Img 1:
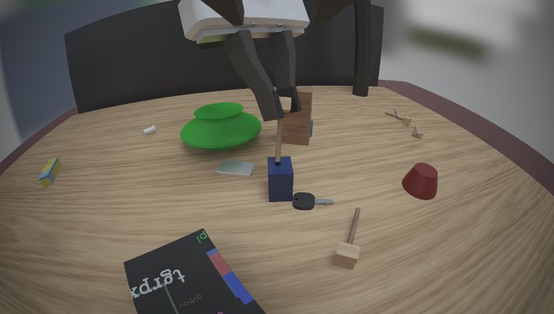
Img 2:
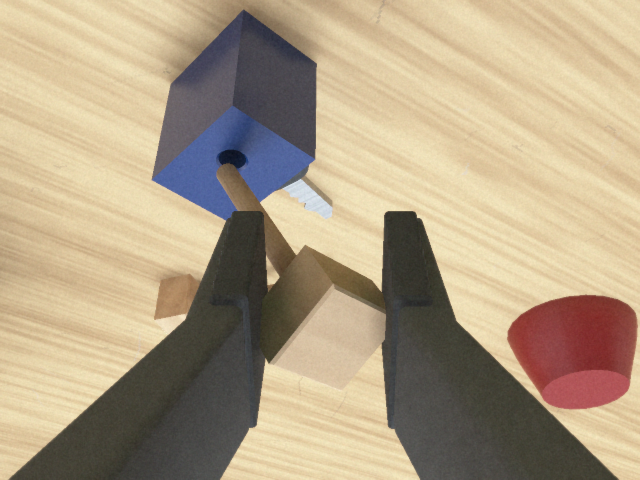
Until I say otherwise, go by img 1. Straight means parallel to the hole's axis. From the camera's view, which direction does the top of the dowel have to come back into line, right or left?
Left
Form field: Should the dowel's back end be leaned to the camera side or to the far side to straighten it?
The back end should be leaned 29° to the camera side.
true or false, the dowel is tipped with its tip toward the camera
true
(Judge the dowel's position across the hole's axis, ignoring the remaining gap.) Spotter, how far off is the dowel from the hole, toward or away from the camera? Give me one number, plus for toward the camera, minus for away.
+1.1 mm
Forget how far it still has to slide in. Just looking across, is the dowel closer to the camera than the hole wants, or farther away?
closer
